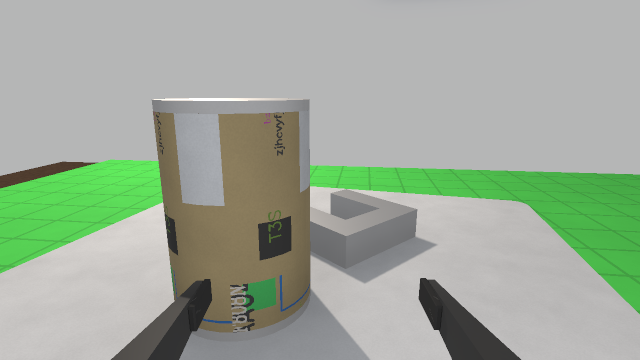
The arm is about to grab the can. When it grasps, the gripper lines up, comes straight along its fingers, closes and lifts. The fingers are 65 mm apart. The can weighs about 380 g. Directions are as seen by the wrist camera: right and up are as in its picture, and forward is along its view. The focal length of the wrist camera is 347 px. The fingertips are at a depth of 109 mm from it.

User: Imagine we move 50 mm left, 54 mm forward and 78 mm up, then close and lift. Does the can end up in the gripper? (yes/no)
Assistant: no

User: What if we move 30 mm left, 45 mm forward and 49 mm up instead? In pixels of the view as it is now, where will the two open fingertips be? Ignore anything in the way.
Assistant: [175, 145] and [322, 145]

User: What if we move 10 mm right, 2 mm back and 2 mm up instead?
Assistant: [243, 285] and [454, 284]

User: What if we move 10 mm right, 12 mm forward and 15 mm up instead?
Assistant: [252, 236] and [438, 235]

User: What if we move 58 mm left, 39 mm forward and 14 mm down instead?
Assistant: [103, 292] and [256, 291]

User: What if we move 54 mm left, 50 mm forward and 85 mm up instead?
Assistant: [127, 68] and [270, 68]

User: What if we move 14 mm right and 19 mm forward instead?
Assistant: [266, 272] and [442, 272]

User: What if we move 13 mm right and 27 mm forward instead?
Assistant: [267, 267] and [432, 266]

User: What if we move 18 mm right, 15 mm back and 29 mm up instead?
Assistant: [259, 197] and [500, 197]
